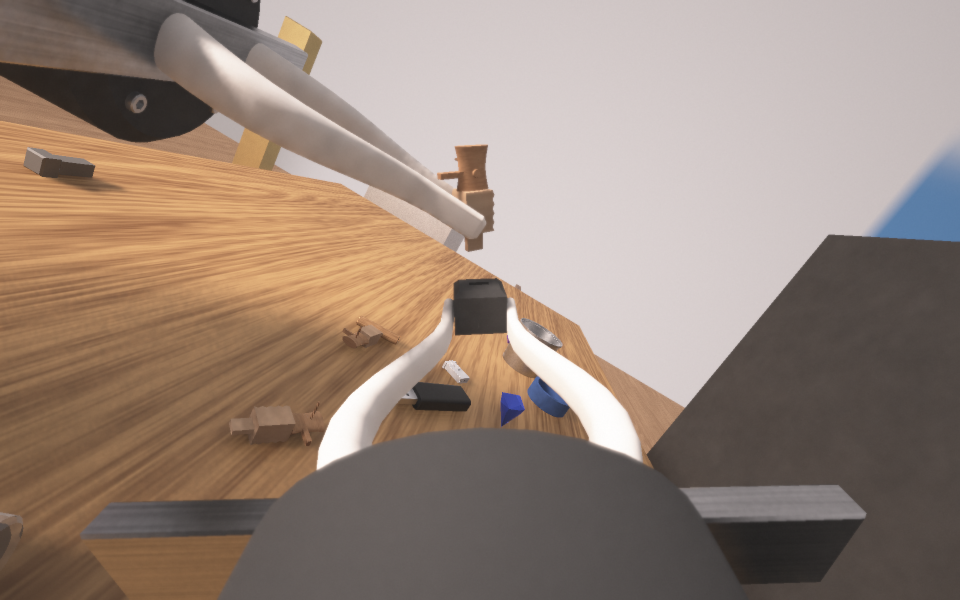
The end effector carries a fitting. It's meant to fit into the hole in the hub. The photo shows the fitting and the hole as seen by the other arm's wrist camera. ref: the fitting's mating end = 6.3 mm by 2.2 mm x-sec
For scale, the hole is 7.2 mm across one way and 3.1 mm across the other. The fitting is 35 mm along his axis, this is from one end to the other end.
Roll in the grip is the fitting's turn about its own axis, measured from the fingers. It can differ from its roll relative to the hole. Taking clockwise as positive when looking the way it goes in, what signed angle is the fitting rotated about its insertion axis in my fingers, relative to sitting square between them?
-27°
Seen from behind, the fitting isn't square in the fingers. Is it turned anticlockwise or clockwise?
anticlockwise
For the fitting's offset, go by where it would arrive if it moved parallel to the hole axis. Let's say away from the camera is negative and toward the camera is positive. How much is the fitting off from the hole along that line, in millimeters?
-3 mm
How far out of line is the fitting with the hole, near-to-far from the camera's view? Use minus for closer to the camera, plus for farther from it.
+3 mm
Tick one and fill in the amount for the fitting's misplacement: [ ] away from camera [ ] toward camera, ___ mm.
Away from camera, 3 mm
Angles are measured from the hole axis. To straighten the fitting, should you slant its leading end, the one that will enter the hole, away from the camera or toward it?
toward
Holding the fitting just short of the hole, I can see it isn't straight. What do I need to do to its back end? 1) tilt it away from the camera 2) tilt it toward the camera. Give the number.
1
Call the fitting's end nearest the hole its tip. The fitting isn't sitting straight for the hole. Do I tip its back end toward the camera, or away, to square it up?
Away
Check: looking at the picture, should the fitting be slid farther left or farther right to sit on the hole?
Farther right
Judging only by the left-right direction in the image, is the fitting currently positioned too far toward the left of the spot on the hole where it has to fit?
Yes
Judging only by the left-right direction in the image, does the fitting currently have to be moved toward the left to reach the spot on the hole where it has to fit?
No
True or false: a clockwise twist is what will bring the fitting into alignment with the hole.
True
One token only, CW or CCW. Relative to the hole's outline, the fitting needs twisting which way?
CW
